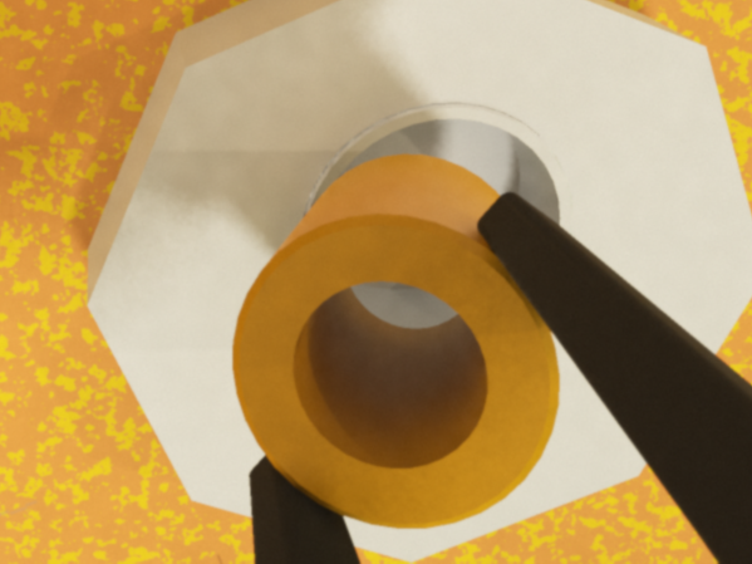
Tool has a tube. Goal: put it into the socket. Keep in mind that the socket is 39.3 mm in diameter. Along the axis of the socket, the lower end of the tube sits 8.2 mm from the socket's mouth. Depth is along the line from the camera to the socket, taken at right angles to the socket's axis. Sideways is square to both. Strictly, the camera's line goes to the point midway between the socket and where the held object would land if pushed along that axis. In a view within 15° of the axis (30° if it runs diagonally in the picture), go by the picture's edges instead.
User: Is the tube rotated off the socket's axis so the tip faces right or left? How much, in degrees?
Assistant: right, 8 degrees

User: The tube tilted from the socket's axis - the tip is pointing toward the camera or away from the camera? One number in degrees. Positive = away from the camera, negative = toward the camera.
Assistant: 24

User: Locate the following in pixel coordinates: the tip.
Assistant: (411, 264)

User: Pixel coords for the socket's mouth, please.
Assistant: (438, 233)

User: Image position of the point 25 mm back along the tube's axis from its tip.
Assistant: (401, 308)

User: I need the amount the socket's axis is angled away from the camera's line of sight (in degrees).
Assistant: 33 degrees

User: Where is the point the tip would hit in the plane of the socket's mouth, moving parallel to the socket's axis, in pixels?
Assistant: (395, 238)

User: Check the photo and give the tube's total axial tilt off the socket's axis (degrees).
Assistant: 25 degrees
